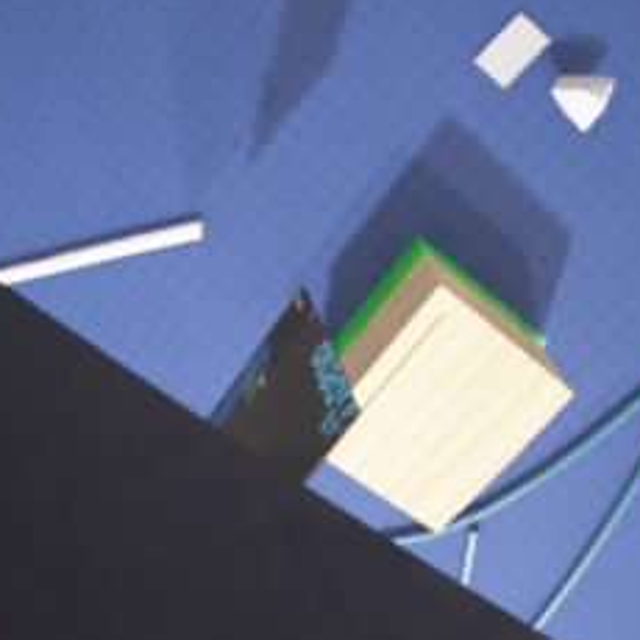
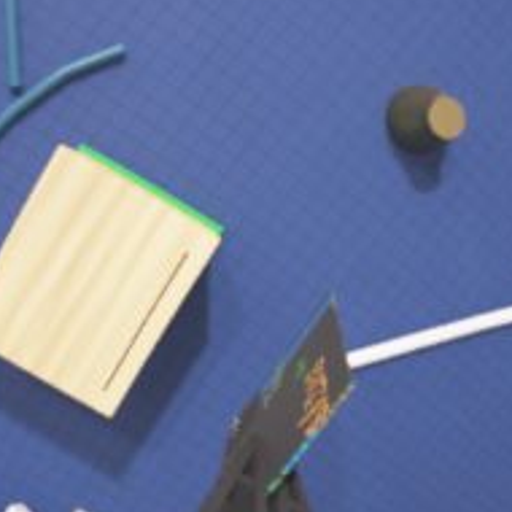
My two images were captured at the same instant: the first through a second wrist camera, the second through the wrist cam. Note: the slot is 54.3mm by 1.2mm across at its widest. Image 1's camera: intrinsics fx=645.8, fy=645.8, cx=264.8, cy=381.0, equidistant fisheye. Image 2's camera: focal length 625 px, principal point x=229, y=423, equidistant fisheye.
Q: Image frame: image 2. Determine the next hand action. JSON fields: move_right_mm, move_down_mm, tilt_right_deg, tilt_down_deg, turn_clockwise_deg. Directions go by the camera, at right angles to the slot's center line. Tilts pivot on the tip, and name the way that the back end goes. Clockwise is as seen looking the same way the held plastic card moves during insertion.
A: {"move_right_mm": -42.2, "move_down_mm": -9.4, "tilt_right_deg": 11, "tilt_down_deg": -2, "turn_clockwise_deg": 0}
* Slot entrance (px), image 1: x=388, y=378
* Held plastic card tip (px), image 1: x=251, y=358
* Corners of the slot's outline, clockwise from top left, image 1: x=439, y=315, x=442, y=318, x=341, y=436, x=338, y=434
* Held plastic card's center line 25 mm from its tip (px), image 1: x=254, y=392
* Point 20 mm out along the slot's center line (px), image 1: x=391, y=406
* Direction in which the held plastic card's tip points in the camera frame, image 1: [-0.05, -0.38, 0.92]
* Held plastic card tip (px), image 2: x=279, y=361
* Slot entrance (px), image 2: x=143, y=323
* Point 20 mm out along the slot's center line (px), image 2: x=139, y=337
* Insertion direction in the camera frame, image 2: [-0.07, -0.35, 0.93]
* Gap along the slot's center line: 15.2 mm
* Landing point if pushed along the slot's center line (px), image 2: x=273, y=349
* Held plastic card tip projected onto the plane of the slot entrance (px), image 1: x=258, y=340

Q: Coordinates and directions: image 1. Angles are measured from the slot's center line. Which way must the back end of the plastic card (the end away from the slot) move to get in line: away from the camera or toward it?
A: Away from the camera

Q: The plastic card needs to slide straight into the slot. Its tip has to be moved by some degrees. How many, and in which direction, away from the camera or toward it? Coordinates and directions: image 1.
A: 3 degrees, toward the camera.
